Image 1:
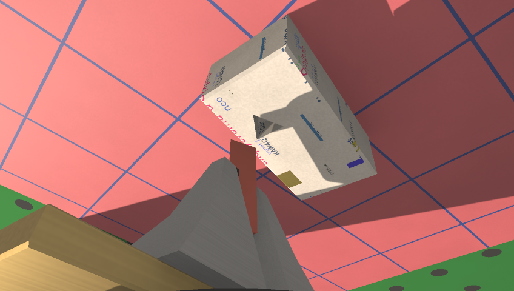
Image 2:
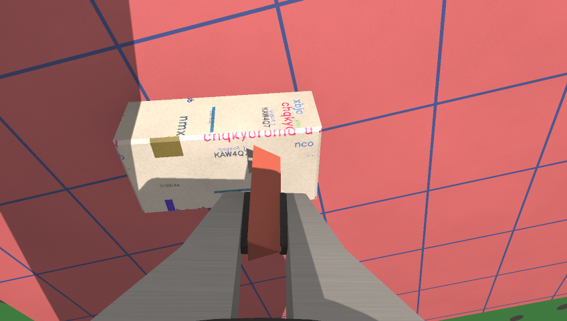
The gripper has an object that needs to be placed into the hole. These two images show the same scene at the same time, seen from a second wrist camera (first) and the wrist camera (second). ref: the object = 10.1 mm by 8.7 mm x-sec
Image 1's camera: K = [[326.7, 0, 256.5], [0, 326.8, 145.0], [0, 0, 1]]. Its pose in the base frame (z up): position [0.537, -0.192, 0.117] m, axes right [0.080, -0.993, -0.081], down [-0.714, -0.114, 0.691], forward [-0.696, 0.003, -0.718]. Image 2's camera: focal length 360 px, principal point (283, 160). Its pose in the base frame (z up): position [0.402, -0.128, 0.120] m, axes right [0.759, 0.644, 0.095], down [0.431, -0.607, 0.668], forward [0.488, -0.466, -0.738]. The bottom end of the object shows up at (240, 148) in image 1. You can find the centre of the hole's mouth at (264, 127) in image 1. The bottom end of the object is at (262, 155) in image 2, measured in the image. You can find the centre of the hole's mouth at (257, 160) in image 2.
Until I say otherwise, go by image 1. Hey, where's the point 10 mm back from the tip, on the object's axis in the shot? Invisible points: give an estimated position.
(239, 168)
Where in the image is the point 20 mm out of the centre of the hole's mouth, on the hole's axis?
(260, 166)
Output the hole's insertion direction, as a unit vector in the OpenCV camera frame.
[0.08, -0.69, 0.72]
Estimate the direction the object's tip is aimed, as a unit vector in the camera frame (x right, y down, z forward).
[-0.01, -0.71, 0.70]
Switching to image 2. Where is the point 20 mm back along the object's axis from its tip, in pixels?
(260, 205)
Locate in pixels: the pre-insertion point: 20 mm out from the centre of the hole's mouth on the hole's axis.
(260, 202)
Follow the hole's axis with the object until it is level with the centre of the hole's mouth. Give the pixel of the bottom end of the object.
(261, 140)
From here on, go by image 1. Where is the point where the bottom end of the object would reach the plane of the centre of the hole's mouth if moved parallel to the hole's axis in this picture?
(242, 133)
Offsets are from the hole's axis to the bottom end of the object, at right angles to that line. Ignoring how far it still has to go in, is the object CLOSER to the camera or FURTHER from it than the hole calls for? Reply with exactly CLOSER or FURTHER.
FURTHER
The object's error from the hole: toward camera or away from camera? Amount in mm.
Away from camera, 4.7 mm.
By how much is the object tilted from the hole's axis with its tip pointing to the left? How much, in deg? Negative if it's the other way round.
6
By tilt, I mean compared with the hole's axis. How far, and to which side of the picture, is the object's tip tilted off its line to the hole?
6° to the left
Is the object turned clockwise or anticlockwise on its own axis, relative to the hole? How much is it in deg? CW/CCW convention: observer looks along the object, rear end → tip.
Clockwise, 4°
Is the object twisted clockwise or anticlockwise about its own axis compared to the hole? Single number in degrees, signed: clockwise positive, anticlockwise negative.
4
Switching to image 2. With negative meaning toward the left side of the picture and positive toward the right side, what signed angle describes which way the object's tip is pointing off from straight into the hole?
+5°
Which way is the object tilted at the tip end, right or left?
Right
